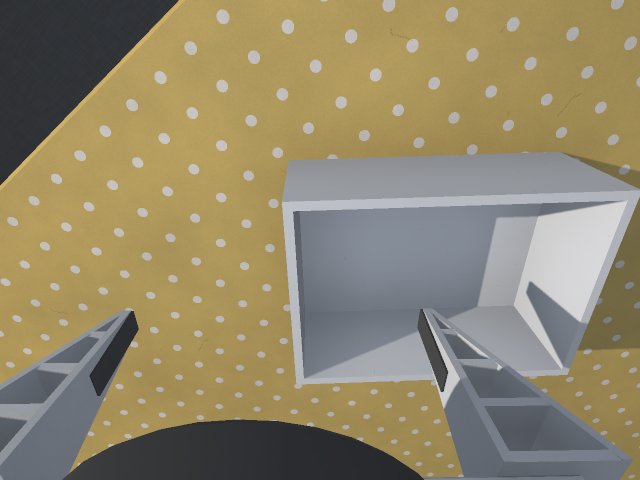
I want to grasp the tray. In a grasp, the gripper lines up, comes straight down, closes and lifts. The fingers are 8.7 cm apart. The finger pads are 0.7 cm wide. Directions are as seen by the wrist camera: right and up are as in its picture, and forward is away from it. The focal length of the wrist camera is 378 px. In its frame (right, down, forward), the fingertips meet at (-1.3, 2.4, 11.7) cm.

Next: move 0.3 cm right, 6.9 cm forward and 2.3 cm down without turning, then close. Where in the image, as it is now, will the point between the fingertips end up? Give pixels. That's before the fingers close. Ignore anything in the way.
(300, 336)

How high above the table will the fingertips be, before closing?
4.5 cm

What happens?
It's held firmly, and lifts cleanly.

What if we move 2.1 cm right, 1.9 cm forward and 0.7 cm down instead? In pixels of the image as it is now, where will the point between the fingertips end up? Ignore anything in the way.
(343, 328)

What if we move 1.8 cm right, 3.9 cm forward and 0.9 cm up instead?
(333, 277)

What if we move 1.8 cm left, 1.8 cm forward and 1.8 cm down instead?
(234, 360)

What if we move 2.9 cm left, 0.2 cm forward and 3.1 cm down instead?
(187, 417)
